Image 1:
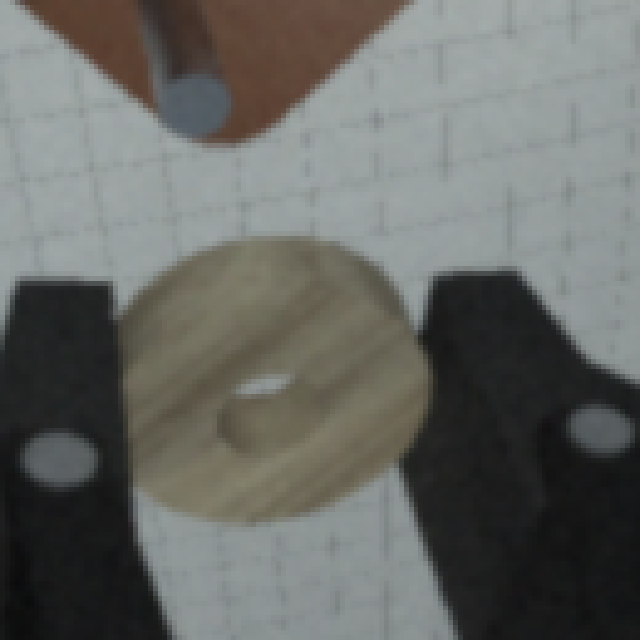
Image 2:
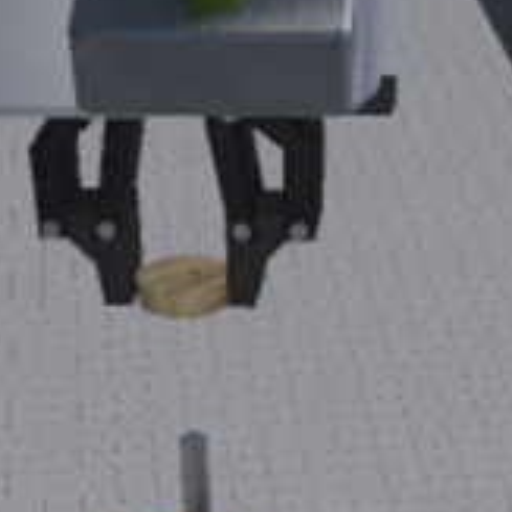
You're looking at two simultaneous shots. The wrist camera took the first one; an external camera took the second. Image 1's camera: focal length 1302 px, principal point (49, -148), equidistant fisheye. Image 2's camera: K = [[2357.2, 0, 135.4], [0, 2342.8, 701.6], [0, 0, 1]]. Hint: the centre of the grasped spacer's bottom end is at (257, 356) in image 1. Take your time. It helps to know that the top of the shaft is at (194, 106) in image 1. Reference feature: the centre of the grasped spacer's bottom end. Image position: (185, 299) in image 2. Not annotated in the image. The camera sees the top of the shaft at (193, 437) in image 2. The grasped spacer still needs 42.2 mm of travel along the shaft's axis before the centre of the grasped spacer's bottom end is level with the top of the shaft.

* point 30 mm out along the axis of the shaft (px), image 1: (235, 269)
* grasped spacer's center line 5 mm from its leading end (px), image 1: (267, 396)
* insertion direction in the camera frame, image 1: [-0.03, -0.32, 0.95]
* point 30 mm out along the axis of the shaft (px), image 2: (188, 340)
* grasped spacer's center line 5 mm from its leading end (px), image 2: (184, 282)
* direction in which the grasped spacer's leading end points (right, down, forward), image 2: [0.06, 0.83, 0.55]
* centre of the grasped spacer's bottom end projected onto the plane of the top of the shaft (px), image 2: (193, 437)
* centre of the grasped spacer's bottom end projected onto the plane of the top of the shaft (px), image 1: (195, 108)
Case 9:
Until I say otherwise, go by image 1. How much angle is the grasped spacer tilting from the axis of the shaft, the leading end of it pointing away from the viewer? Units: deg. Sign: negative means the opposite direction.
0
